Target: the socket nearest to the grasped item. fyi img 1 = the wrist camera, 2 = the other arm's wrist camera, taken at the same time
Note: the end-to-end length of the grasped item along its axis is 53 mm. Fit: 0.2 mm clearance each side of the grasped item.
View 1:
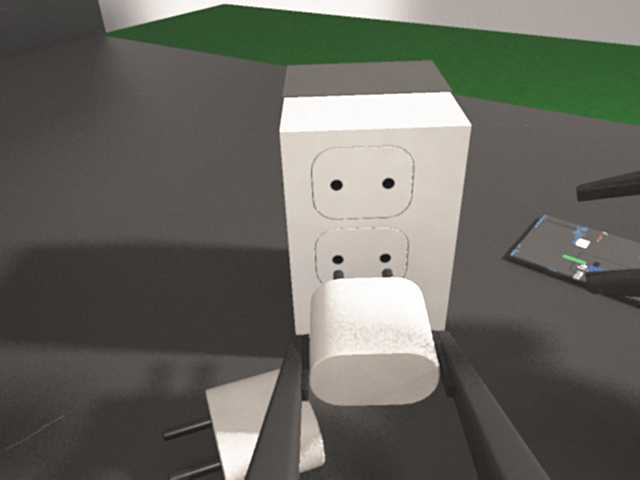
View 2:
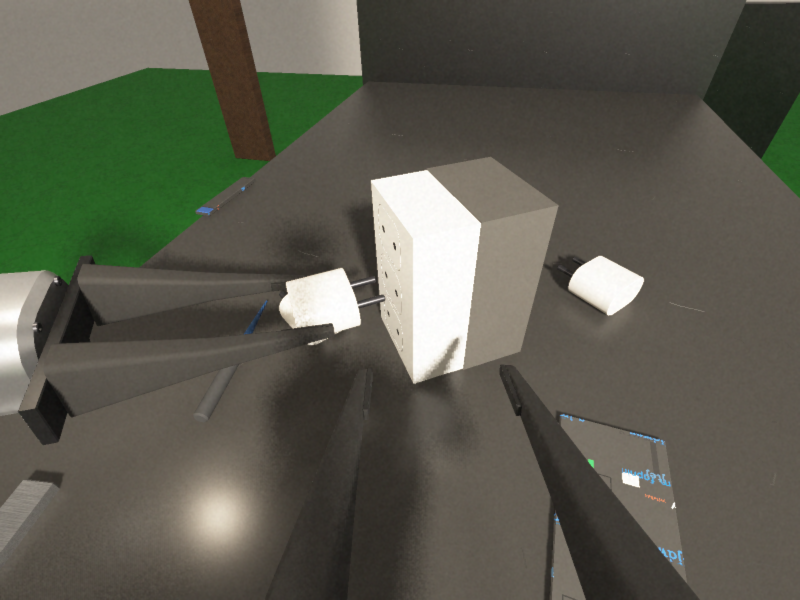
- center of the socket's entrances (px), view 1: (361, 259)
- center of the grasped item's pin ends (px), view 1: (362, 272)
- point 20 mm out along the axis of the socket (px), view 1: (365, 290)
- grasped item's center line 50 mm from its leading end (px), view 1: (373, 372)
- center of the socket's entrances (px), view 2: (391, 283)
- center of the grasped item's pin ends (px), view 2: (379, 288)
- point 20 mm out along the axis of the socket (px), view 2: (359, 291)
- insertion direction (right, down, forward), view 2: [0.94, -0.25, 0.24]
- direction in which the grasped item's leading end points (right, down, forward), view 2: [0.94, -0.26, 0.22]
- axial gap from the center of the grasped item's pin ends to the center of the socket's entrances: 7.4 mm
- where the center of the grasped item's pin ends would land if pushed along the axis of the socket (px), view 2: (391, 285)
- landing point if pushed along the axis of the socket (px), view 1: (361, 261)

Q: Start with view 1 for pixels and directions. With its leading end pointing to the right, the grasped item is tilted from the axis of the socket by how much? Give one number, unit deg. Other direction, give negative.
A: 1

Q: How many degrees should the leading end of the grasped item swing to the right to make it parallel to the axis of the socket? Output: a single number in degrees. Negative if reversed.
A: -1

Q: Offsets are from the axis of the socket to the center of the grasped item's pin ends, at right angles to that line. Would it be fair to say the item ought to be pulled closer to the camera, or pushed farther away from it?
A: pulled

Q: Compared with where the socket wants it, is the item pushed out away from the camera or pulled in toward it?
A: Pushed out

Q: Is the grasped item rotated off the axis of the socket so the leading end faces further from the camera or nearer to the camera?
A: nearer
